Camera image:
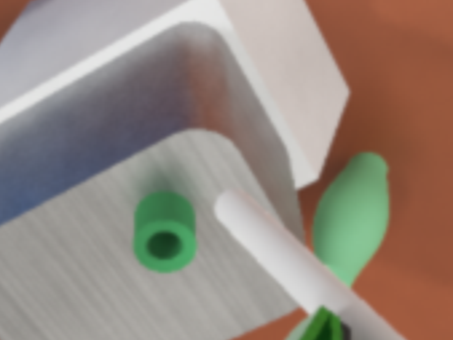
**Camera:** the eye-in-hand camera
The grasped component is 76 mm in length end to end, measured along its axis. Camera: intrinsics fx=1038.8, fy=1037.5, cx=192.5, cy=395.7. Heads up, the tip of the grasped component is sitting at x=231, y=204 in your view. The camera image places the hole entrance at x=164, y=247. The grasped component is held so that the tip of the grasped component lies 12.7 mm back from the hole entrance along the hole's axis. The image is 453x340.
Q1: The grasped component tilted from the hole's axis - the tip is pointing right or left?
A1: left

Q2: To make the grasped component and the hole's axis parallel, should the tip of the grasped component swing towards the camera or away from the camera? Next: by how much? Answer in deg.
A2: towards, 10°

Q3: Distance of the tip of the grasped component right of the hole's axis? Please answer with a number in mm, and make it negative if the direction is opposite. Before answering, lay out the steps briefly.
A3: Tip at x=231, y=204, hole at x=164, y=247
Gap along the axis ≈ 12.7 mm
Pushed straight in, it lands at x=227, y=167
Its miss has a component of 66.5 px right
Scale that way ≈ 5.3 px/mm
Offset = 66.5 / 5.3 = 12.5 mm
Answer: 12.5

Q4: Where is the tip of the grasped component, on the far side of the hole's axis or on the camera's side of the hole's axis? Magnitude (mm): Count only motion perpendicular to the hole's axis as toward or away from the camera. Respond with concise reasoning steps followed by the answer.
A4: Tip at x=231, y=204, hole at x=164, y=247
Gap along the axis ≈ 12.7 mm
Pushed straight in, it lands at x=227, y=167
Its miss has a component of 76.7 px towards the camera
Scale that way ≈ 4.54 px/mm
Offset = 76.7 / 4.54 = 16.9 mm
Answer: camera's side, 16.9 mm
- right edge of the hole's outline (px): x=182, y=246
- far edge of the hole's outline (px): x=165, y=261
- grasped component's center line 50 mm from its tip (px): x=360, y=332
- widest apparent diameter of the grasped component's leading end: 28 px
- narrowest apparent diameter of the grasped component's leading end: 24 px
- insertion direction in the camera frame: [-0.03, -0.68, 0.73]
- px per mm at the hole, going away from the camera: 4.3
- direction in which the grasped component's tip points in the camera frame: [-0.32, -0.49, 0.81]
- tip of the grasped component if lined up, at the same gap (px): x=165, y=286
